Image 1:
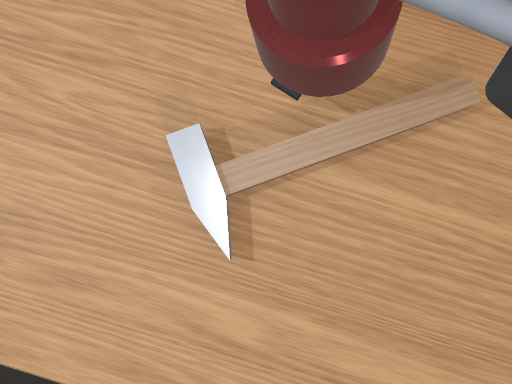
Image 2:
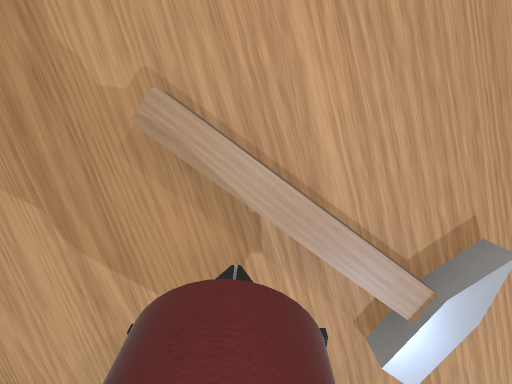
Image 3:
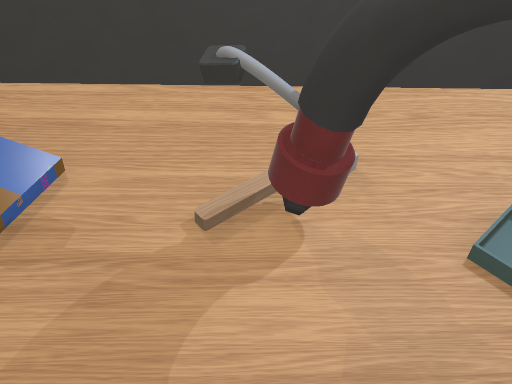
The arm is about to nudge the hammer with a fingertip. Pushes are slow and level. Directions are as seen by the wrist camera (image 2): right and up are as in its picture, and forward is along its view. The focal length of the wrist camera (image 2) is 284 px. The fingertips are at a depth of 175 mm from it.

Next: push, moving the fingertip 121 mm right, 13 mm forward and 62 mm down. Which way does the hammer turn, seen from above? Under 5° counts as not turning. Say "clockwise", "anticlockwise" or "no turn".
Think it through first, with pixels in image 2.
The push goes from (236, 276) to (420, 365).
In image 2, it goes mostly right.
The center of mass is at (415, 306). Projected to the push's height, it's at (411, 302).
The push's line passes below the center of mass.
Pushing right, below the center of mass, turns it counterclockwise.
Answer: anticlockwise
